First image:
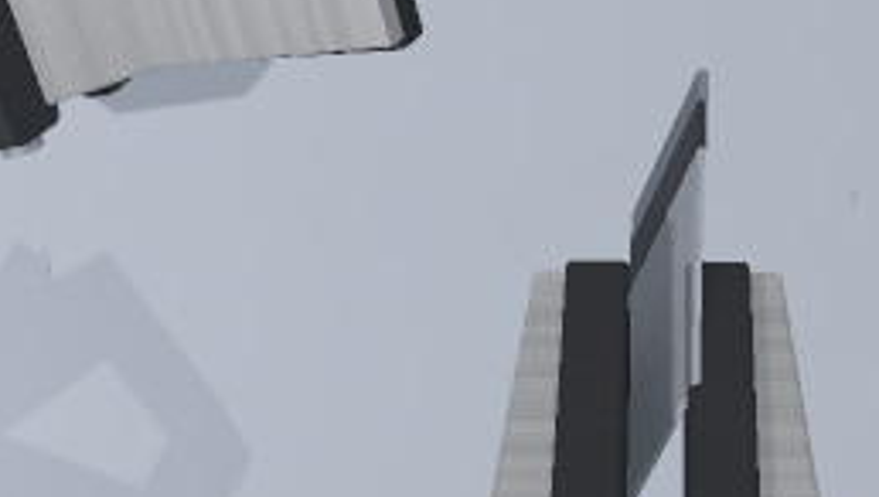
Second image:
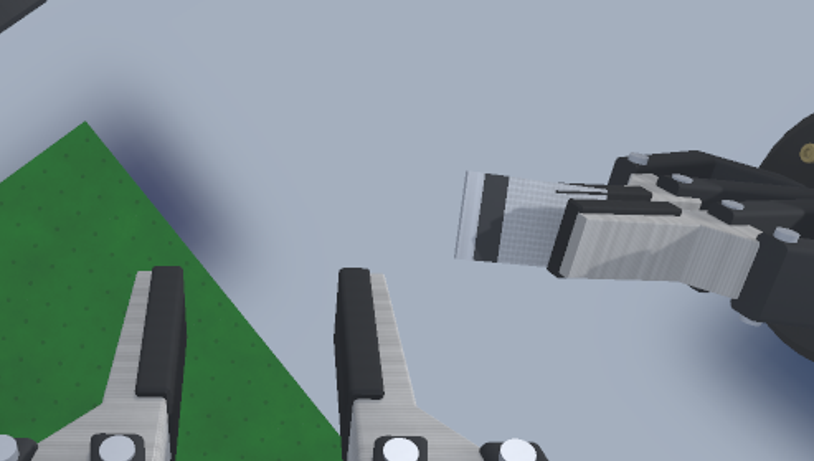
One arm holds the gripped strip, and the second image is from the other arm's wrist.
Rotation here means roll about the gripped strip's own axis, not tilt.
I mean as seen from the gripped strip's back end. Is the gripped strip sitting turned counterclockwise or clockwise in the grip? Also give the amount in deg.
19° clockwise
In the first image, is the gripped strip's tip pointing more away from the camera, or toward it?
away
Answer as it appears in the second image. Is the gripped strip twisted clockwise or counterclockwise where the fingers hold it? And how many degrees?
19° counterclockwise
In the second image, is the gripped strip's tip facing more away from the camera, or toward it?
toward
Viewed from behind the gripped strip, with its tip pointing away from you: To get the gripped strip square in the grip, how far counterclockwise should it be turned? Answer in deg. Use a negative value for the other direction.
+19
